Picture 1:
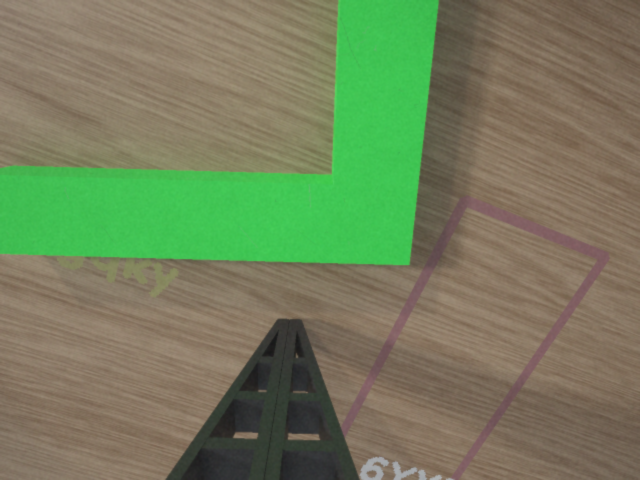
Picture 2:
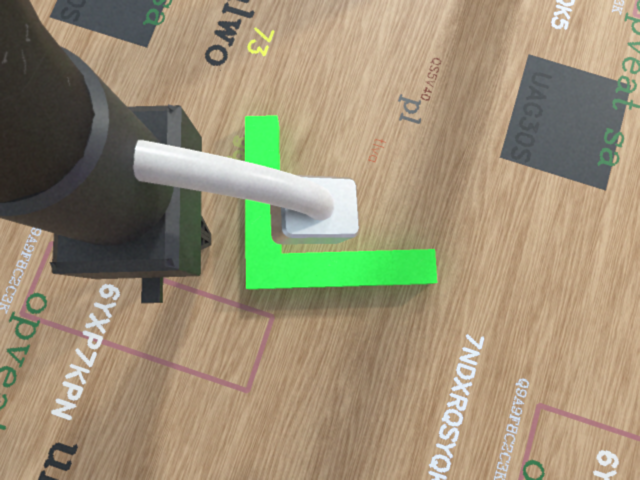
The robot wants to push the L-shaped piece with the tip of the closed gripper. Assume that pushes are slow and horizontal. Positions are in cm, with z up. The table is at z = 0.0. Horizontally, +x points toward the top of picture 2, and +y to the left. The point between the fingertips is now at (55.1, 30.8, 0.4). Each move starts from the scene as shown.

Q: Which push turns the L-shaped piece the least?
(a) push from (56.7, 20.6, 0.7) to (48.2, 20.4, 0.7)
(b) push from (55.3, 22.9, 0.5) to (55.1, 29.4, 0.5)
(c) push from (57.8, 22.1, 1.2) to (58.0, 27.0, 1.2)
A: (b)
